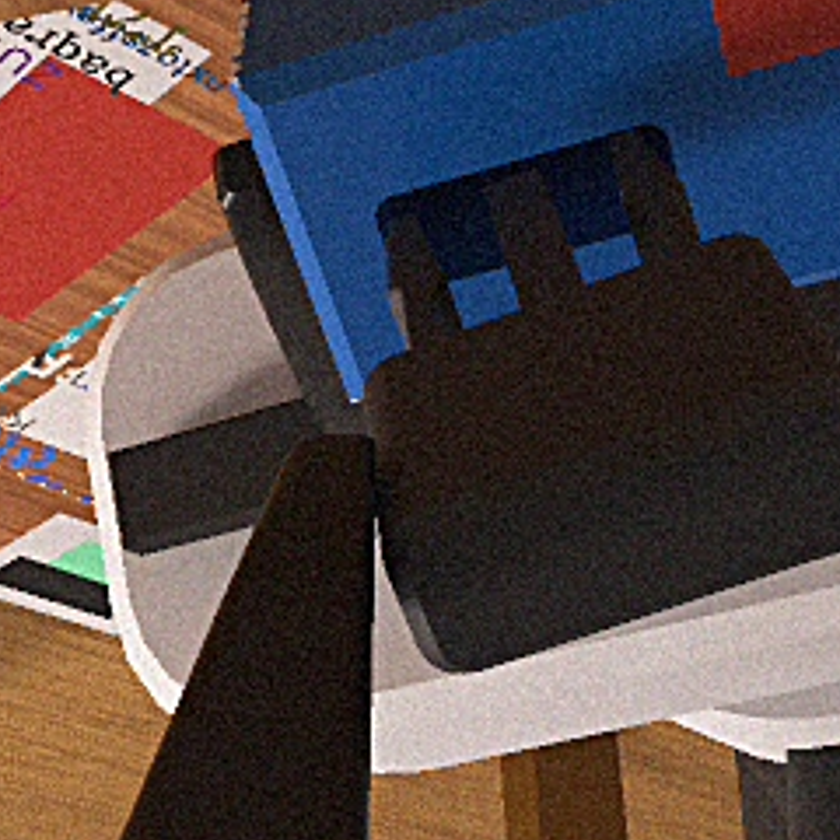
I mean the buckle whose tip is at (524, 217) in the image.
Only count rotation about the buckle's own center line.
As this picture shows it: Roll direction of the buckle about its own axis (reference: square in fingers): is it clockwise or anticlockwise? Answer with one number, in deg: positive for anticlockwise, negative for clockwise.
21

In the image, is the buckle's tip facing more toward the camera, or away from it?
away
